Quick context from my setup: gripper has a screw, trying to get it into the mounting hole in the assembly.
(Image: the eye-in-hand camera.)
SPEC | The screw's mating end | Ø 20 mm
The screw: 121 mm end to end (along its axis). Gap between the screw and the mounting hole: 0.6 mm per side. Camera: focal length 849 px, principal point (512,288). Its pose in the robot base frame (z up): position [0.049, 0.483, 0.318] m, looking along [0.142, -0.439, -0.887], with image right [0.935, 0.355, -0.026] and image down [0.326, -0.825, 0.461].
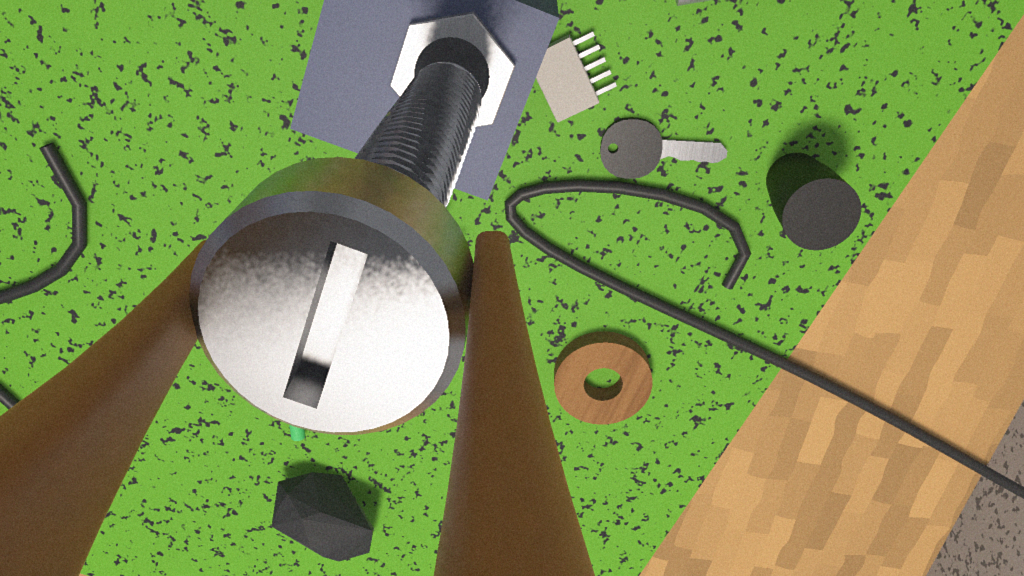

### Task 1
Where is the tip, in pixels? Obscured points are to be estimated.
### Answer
(445,98)
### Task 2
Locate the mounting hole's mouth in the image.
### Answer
(451,75)
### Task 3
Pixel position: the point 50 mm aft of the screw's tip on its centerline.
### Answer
(413,159)
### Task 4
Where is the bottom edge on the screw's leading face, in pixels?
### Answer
(446,131)
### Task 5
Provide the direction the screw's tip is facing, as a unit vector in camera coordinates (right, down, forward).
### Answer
[0.07, -0.45, 0.89]
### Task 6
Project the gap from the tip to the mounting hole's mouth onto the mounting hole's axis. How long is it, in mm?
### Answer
Unclear from nearly end-on: probably 13 to 39 mm. A side view would help.
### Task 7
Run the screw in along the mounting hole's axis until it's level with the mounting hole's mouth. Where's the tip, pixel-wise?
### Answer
(451,81)
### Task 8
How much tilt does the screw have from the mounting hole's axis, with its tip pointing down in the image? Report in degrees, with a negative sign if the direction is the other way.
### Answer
0
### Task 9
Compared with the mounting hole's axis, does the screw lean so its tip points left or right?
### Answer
right
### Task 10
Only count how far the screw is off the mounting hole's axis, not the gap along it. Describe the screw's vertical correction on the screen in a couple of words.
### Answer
Move it up
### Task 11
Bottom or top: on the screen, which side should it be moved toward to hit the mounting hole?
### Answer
top
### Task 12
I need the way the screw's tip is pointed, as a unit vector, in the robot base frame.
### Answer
[0.04, 0.01, -1.00]
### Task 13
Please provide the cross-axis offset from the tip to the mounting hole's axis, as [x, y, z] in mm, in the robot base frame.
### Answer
[-0.5, 1.4, 0.0]
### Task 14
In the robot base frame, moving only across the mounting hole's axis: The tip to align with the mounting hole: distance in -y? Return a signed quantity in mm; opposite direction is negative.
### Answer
-1.4
